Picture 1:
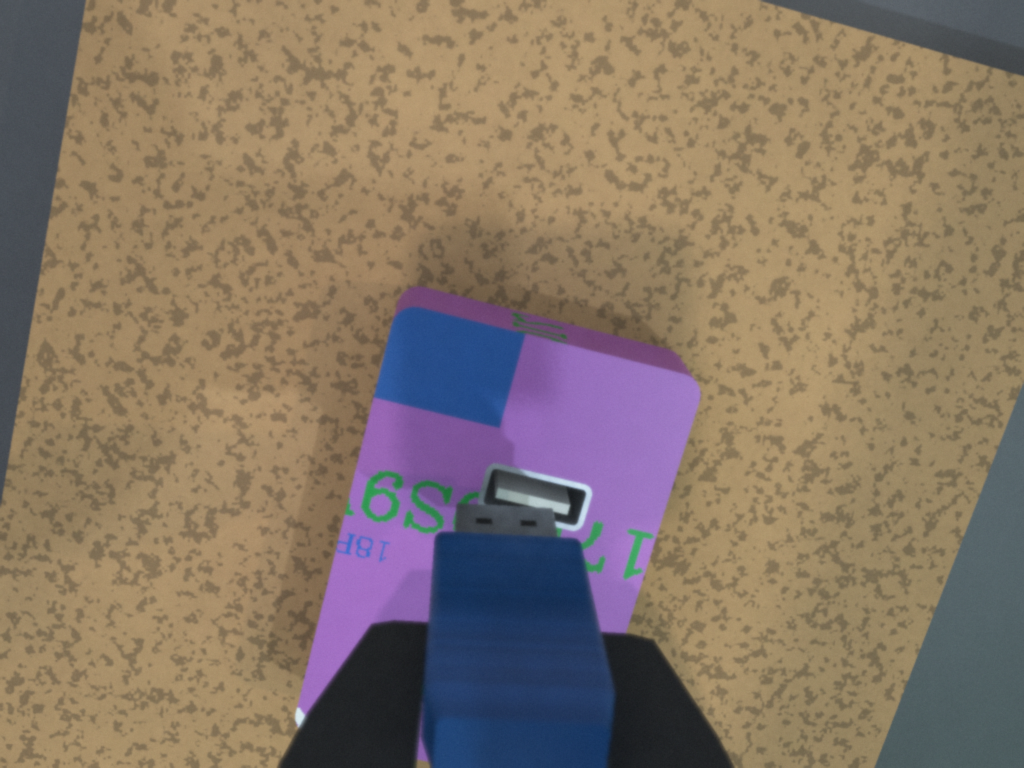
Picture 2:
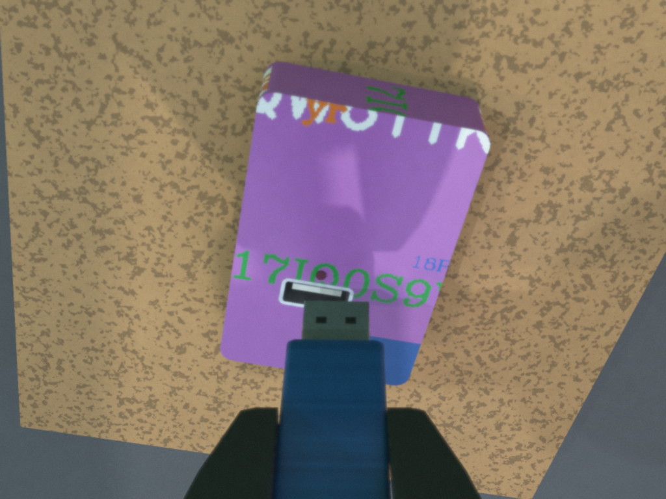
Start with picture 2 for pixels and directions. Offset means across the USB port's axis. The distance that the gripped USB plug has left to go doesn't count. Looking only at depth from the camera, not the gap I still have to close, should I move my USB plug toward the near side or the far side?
Toward the far side.
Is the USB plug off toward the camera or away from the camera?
toward the camera
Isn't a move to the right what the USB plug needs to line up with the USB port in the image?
No
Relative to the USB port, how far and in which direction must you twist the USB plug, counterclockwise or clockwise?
Twist it 11° clockwise.
